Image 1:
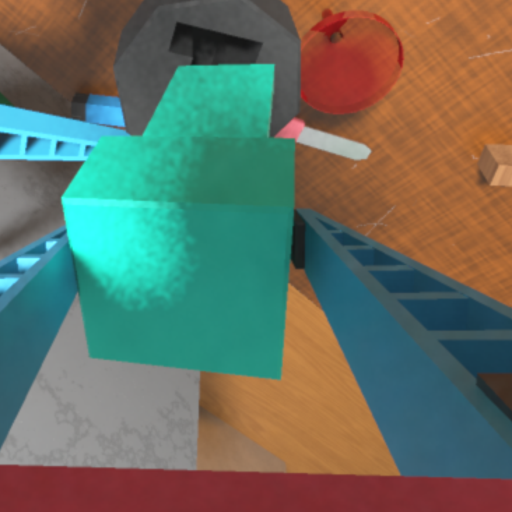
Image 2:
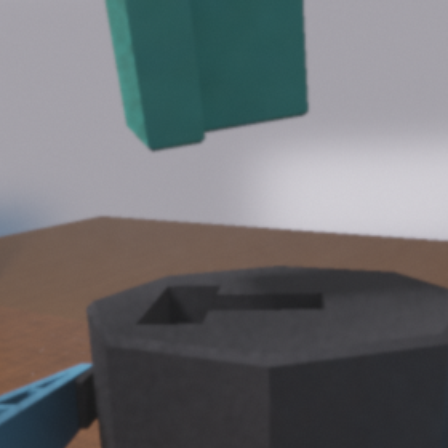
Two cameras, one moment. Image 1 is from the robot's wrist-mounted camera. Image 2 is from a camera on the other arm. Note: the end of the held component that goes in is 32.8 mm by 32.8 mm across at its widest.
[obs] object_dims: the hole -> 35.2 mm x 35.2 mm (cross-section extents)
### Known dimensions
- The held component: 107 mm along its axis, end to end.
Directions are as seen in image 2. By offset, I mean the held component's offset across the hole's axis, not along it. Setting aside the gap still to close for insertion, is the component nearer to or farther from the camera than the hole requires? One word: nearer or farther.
farther

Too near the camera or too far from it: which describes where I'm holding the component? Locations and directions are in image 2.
Too far from it.

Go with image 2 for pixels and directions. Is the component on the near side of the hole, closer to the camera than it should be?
No

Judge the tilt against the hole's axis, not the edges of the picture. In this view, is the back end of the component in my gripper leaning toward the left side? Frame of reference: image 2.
Yes

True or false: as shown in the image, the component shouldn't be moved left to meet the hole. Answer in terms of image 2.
True

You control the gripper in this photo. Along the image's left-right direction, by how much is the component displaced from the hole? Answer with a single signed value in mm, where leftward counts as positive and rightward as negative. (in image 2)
+2.7 mm

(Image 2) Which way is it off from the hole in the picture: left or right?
Left

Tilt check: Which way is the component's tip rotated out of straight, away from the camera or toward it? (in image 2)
The tip is rotated 10° away from the camera.
